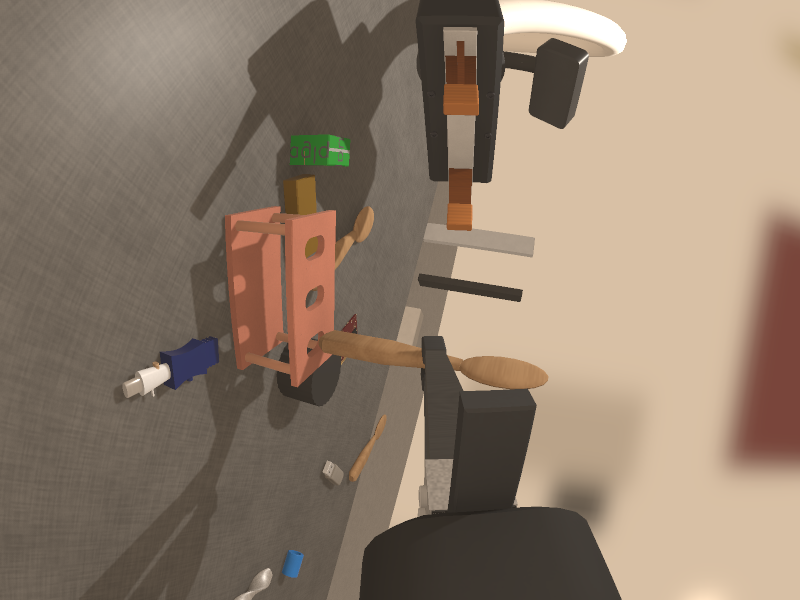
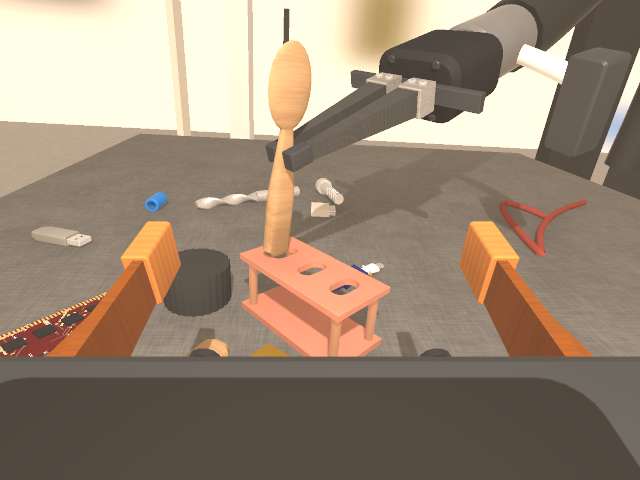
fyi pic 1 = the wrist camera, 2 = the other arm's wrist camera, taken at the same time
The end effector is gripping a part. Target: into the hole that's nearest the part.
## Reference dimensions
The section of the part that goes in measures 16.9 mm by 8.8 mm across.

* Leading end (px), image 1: (323, 339)
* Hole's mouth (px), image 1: (316, 344)
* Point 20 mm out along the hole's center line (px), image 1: (351, 352)
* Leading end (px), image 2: (275, 253)
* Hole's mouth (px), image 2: (283, 252)
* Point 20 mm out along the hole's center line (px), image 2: (284, 222)
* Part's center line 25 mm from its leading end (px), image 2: (279, 215)
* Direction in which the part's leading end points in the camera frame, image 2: [-0.13, 0.90, 0.42]
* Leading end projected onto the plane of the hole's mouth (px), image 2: (275, 255)
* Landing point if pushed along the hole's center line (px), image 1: (321, 339)

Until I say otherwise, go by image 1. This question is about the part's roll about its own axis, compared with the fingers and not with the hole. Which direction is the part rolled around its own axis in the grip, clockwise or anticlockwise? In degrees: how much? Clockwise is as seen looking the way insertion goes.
0°

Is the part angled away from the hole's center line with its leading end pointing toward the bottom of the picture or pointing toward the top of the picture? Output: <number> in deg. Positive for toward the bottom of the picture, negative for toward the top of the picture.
1

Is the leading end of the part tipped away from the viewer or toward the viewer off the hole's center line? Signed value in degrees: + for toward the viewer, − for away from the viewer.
-4

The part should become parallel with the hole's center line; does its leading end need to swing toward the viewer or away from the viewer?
Toward

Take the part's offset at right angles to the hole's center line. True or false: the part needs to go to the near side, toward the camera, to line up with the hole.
True

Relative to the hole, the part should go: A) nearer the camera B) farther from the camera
A
